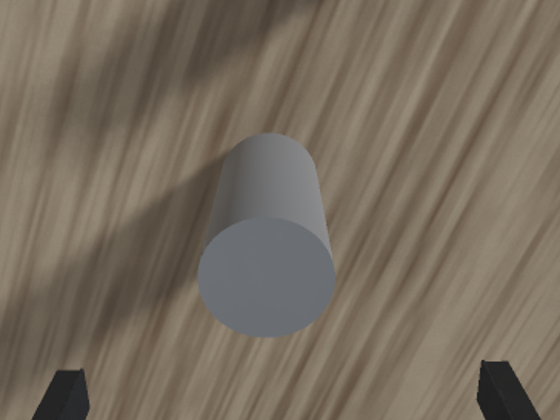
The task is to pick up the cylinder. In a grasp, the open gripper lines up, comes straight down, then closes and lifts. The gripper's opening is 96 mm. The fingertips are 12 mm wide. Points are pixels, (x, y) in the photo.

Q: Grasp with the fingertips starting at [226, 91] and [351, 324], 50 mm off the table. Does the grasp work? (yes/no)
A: yes
